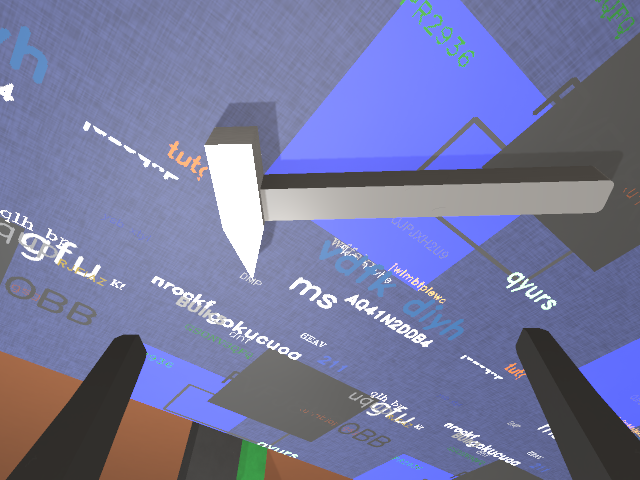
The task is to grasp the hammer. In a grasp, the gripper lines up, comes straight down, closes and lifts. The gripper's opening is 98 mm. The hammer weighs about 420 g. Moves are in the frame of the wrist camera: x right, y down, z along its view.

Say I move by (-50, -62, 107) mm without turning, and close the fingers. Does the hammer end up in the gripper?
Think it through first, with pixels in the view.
Open fingertips: (139, 174) and (321, 170)
Their height above the table: 31 mm
Way in: clear.
Between the pads: nothing. They close 6 mm short of it.
Answer: No

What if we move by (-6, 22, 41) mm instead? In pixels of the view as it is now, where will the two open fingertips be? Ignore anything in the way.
(176, 374) and (444, 370)

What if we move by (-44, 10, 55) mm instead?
(95, 333) and (339, 329)

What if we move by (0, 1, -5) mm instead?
(133, 354) and (529, 348)

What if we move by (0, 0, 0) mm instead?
(142, 343) and (519, 337)

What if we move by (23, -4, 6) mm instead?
(235, 322) and (591, 316)

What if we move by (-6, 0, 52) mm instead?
(186, 308) and (436, 304)
